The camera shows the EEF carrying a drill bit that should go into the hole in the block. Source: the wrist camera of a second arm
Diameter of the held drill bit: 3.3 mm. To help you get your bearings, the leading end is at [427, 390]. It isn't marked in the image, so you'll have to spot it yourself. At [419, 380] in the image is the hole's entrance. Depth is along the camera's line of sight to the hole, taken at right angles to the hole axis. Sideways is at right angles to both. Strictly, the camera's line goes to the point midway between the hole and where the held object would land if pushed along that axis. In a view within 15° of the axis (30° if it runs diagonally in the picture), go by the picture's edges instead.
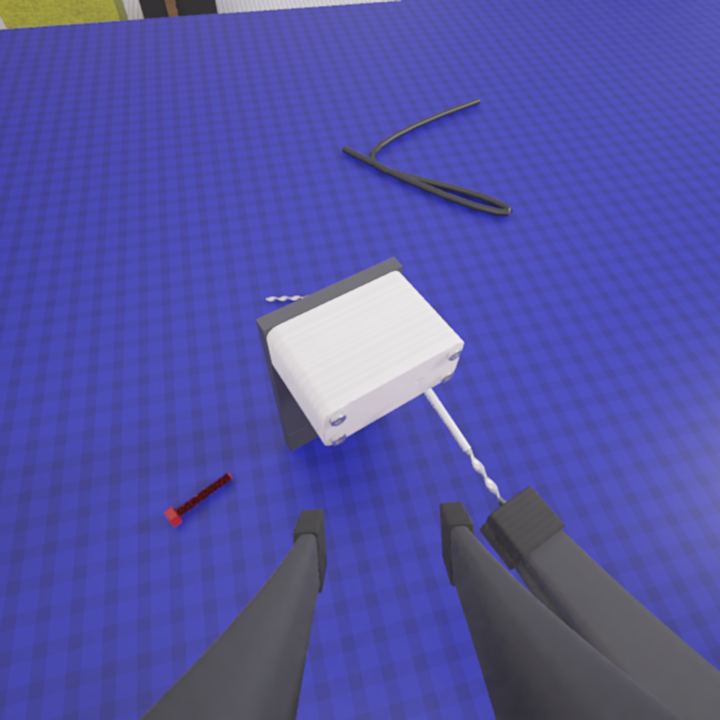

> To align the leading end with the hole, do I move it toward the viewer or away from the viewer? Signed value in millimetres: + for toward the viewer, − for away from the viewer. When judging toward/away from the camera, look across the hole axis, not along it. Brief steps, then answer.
Leading end at [427, 390], hole at [419, 380]
Gap along the axis ≈ 5.2 mm
Pushed straight in, it lands at [419, 380]
Its miss has a component of 0.2 px toward the viewer
Scale that way ≈ 0.91 px/mm
Offset = 0.2 / 0.91 = 0.2 mm
Final answer: -0.2
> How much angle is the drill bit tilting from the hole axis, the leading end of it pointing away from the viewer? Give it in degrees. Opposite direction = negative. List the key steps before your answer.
If it were straight, the drill bit would be seen about 71° from end-on
It's seen about 84° from end-on
Its tail end leans 84 - 71 = 13° away from the viewer, so its leading end points toward the viewer
Final answer: -13
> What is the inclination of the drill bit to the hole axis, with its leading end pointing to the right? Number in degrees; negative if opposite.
6
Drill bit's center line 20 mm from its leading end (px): [456, 434]
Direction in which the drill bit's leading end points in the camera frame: [-0.52, -0.82, 0.23]
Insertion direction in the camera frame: [-0.54, -0.71, 0.45]
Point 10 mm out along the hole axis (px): [435, 399]
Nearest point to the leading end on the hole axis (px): [427, 390]
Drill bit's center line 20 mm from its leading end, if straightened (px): [460, 430]
